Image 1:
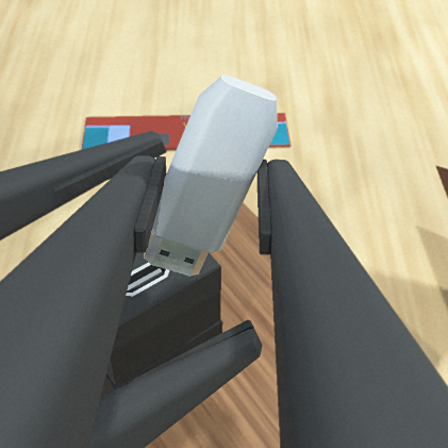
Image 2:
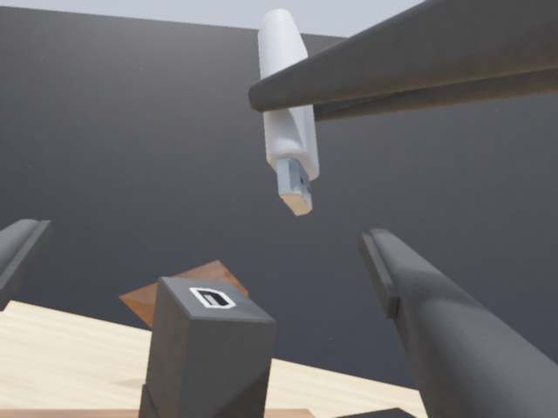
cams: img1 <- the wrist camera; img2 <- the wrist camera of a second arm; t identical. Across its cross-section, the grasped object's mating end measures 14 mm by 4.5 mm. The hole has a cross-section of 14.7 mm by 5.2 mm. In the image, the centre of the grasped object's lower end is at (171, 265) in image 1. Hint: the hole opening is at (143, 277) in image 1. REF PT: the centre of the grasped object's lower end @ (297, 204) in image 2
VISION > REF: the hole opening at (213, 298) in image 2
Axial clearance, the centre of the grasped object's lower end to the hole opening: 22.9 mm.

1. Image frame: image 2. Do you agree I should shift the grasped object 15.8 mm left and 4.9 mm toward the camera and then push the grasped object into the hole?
No. Tilt the grasped object's top 11° right and 26° toward the camera, pivoting on its lower end. Twist it 38° counterclockwise, as seen from its top. Then make that move, and slide it straight in.

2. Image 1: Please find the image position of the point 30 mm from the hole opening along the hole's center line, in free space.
(135, 204)

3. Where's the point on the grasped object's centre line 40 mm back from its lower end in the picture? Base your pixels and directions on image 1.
(233, 123)

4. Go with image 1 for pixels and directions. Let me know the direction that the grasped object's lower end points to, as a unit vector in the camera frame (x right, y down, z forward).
[-0.40, 0.85, 0.33]

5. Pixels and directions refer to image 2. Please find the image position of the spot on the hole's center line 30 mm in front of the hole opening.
(231, 164)

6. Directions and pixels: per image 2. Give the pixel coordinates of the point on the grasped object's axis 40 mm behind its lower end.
(284, 55)

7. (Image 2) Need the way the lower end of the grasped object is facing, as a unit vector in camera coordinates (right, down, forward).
[0.07, 0.93, -0.36]

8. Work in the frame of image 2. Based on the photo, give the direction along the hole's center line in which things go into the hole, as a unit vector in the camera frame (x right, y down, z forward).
[-0.14, 0.99, 0.08]

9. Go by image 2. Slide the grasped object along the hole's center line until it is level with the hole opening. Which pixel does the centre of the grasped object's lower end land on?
(283, 302)

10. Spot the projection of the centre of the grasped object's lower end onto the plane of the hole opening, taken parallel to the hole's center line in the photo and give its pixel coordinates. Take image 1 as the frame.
(174, 319)
